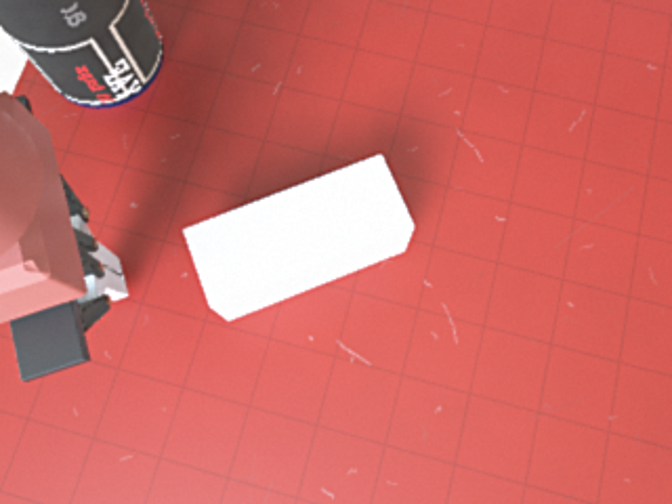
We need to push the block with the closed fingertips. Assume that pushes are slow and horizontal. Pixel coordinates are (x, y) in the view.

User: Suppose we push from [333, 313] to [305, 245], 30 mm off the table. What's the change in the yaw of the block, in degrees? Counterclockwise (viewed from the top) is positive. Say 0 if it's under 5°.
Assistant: 0
